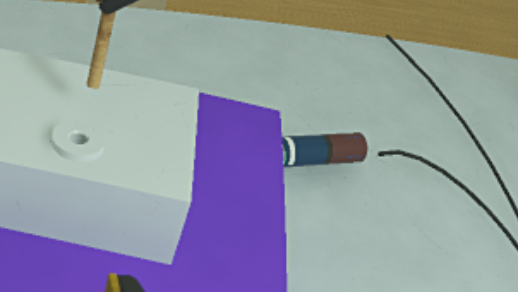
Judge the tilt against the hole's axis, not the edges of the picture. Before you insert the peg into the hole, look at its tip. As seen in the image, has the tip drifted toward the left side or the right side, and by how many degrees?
The left side, 2 degrees
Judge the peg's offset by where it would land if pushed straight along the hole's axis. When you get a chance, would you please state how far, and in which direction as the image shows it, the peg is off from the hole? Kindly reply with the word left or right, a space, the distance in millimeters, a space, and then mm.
right 2.1 mm
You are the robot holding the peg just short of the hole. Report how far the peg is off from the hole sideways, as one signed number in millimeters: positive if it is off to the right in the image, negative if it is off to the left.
+2.1 mm
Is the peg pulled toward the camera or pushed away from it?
pushed
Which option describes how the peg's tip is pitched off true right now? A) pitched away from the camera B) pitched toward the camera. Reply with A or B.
B
